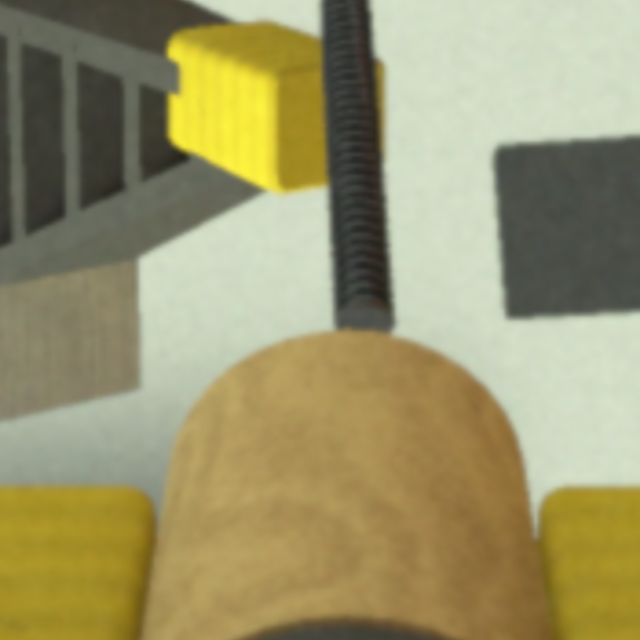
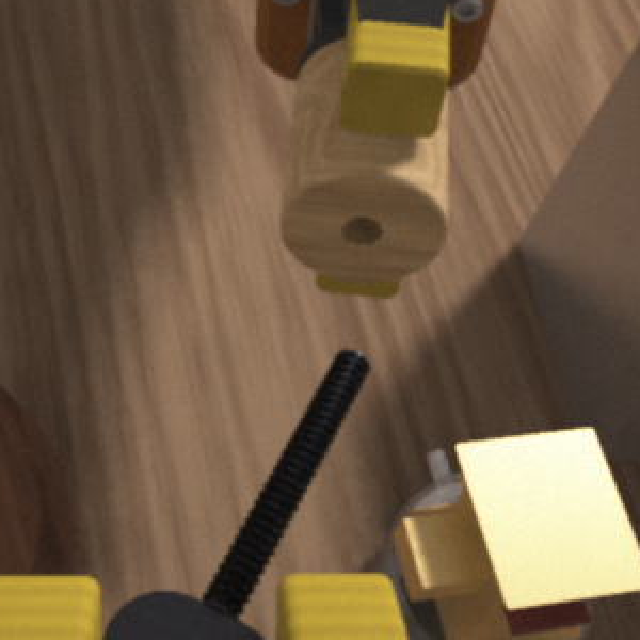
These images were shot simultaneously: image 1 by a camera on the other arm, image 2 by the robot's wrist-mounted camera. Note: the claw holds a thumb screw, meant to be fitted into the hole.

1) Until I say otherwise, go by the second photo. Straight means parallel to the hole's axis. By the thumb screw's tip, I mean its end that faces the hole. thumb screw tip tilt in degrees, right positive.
19
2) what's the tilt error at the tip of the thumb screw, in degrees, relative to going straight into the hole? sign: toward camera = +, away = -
-4°
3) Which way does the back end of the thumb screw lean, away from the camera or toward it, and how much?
Toward the camera, 4 degrees.
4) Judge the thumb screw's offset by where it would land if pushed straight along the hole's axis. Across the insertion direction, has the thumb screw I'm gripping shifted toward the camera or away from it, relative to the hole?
It has shifted away from the camera.
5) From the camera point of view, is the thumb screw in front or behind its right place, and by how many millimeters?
Behind, 1.1 mm
